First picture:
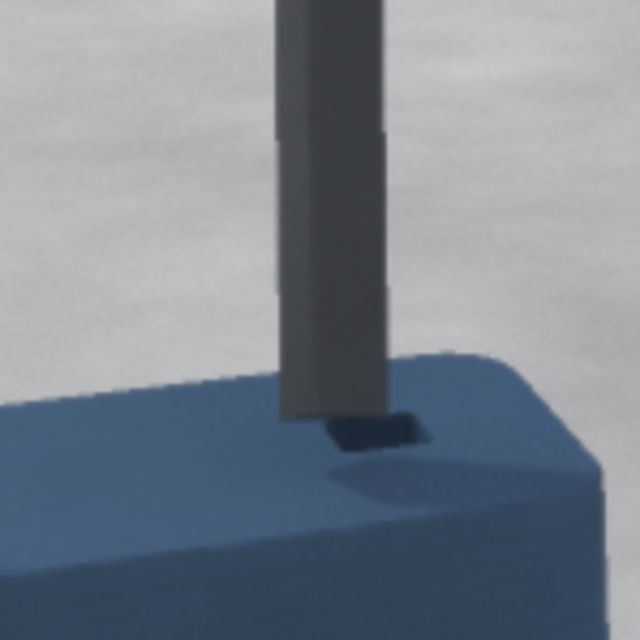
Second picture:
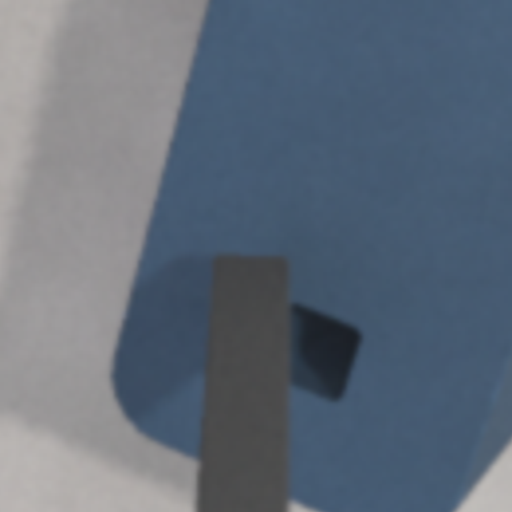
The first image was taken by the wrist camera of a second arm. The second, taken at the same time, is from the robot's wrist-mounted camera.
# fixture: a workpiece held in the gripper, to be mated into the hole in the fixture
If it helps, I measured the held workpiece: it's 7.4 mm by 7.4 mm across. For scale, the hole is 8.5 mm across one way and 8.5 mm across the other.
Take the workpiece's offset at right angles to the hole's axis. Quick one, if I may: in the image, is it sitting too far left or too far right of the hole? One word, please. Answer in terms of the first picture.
left
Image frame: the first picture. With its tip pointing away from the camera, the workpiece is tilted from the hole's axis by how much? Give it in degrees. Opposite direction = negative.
-25
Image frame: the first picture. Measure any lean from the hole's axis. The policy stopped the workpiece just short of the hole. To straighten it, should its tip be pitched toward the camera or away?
Its tip should be pitched away from the camera.
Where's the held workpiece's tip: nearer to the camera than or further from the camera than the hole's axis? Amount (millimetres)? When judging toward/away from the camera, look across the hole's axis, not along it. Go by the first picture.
Nearer, 8.1 mm
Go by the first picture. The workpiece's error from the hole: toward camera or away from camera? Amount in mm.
Toward camera, 8.1 mm.
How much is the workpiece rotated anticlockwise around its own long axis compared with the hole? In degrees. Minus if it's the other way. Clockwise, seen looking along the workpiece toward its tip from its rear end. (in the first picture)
12
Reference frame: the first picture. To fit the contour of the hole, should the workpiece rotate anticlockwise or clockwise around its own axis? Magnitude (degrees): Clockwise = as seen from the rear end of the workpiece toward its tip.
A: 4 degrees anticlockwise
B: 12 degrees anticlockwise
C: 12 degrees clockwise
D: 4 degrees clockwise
C
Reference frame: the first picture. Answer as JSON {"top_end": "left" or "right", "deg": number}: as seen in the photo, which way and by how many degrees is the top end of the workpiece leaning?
{"top_end": "right", "deg": 3}
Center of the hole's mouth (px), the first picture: [377, 432]
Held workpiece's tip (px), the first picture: [334, 418]
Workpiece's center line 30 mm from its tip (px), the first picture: [329, 81]
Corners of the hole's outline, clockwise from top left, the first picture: [320, 422], [411, 410], [436, 442], [343, 454]
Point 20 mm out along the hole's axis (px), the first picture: [365, 224]
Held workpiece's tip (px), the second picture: [250, 289]
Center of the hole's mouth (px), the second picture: [314, 352]
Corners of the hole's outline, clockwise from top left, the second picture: [288, 299], [364, 330], [340, 405], [265, 374]
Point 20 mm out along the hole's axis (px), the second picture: [242, 407]
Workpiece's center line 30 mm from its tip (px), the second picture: [244, 455]
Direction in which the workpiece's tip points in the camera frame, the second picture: [0.00, -0.52, 0.85]
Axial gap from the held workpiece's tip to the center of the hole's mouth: 4.7 mm
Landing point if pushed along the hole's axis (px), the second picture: [267, 278]
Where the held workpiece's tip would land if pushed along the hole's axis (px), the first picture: [337, 466]
